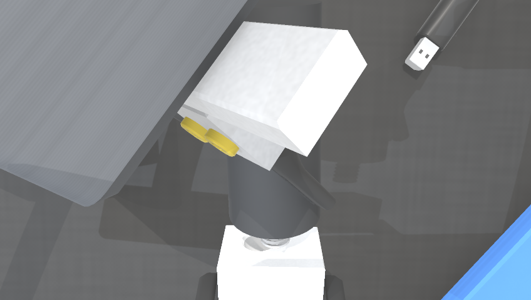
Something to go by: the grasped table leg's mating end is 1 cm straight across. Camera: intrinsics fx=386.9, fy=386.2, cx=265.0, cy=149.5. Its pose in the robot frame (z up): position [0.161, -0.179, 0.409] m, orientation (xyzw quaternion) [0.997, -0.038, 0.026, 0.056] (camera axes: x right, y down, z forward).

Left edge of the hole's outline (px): (244, 240)
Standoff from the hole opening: 8 mm

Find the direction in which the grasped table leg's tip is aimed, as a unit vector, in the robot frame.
[-0.02, -0.95, -0.32]
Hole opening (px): (258, 240)

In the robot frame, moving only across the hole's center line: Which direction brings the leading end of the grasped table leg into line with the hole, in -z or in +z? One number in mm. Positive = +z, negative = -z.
-10
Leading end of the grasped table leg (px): (275, 239)
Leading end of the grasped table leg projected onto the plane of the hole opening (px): (274, 259)
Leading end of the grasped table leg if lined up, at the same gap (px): (258, 221)
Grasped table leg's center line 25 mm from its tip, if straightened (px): (276, 168)

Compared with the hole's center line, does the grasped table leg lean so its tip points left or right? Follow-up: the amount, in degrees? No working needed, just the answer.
2° right
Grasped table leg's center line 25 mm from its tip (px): (273, 171)
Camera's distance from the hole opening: 14.1 cm

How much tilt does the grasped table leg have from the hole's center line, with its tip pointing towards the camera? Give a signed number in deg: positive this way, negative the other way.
-3

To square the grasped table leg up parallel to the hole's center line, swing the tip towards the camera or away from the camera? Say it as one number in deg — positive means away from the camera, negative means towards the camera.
-3

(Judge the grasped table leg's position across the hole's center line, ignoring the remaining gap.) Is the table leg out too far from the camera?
No

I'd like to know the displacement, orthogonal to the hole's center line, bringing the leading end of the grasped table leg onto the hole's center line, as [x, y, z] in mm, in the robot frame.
[-4.7, 3.1, -10.3]
